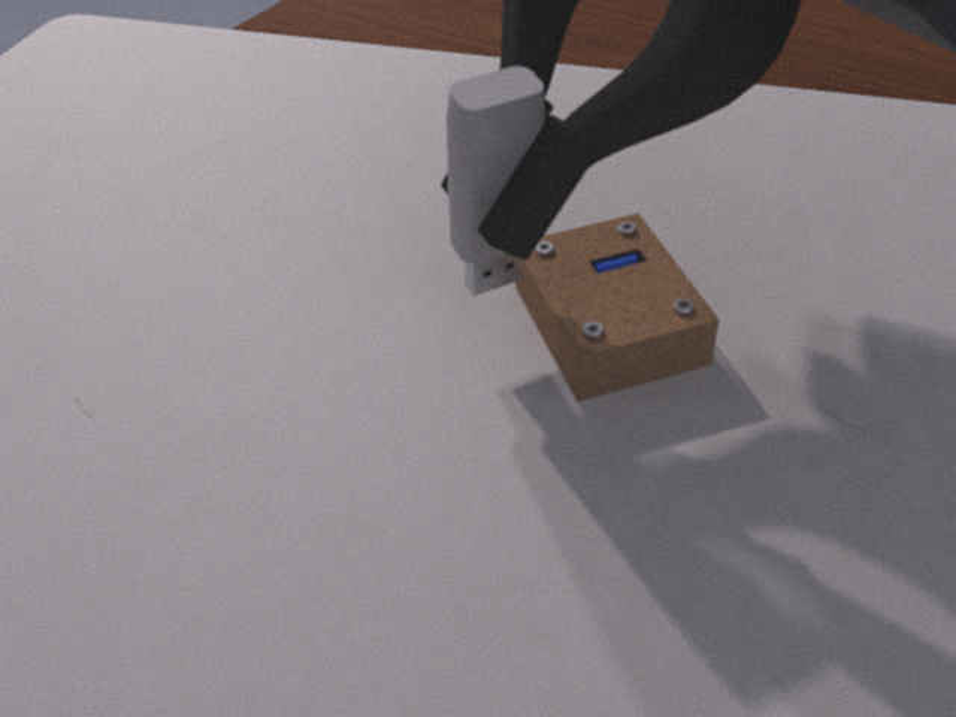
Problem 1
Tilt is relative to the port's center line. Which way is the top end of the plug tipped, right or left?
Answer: It's tipped right.
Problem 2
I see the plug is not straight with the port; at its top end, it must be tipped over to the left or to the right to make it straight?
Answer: It must be tipped to the left.
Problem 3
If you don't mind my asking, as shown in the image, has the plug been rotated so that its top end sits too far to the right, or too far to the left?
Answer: Its top end sits 3° too far to the right.
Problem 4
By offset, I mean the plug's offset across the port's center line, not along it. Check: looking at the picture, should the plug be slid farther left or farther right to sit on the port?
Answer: Farther right
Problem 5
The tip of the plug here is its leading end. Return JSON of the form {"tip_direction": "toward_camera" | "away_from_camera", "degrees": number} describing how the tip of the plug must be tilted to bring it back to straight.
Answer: {"tip_direction": "toward_camera", "degrees": 4}
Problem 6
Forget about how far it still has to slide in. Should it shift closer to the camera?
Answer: No
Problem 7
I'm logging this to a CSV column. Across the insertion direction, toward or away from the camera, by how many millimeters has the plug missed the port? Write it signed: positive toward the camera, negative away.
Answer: 9
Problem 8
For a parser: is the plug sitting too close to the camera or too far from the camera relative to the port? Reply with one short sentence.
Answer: It is too close to the camera.
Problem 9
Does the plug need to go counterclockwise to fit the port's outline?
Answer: No
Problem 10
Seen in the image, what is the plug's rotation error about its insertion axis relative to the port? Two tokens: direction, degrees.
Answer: anticlockwise 8
